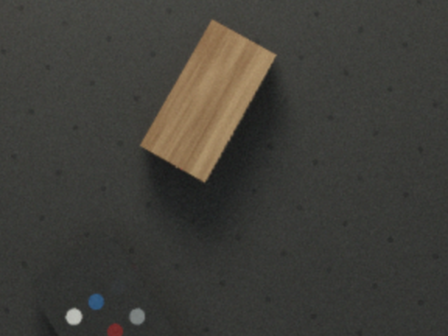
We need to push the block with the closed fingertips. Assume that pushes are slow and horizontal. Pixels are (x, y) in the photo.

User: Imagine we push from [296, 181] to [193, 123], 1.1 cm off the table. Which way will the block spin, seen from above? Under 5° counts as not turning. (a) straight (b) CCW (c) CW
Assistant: c
